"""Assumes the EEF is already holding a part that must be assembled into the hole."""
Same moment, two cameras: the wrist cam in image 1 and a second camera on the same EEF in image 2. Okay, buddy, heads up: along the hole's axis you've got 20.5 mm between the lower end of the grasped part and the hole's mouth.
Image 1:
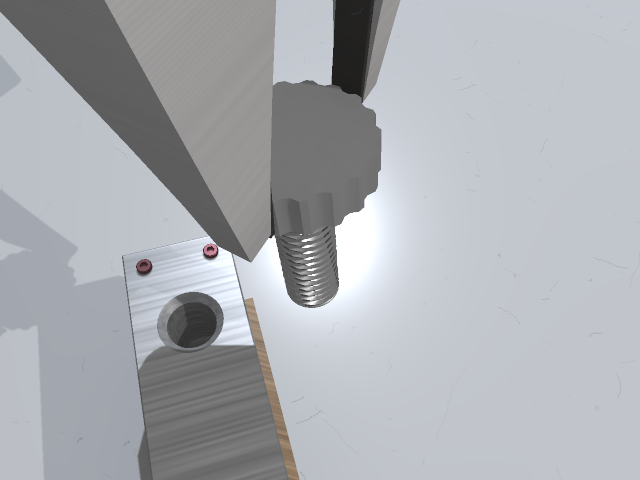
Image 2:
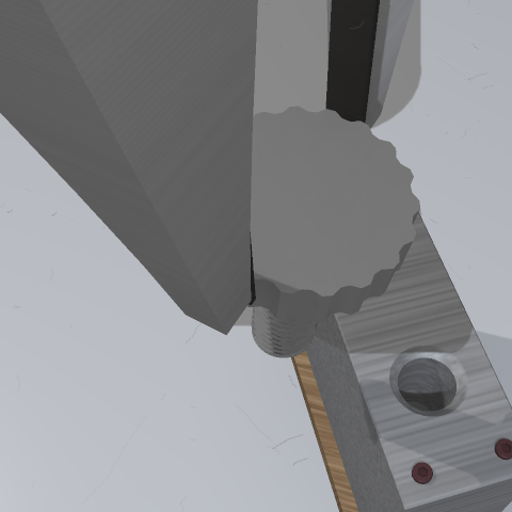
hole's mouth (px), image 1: (190, 321)
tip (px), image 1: (312, 286)
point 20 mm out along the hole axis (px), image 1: (175, 285)
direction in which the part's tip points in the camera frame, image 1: [0.07, 0.61, 0.79]
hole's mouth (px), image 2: (428, 379)
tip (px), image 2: (282, 329)
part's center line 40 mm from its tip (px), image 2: (306, 211)
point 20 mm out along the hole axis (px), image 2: (446, 333)
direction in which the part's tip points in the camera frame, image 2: [-0.12, 0.42, 0.90]
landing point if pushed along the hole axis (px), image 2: (283, 377)
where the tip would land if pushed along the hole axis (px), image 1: (311, 323)

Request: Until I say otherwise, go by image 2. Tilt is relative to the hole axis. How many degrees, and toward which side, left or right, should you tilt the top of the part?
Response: 6 degrees, left

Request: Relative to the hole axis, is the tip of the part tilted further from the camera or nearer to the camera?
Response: further

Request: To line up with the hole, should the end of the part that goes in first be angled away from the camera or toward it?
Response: toward

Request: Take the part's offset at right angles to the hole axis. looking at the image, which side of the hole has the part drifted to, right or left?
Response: left

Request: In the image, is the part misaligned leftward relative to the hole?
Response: Yes
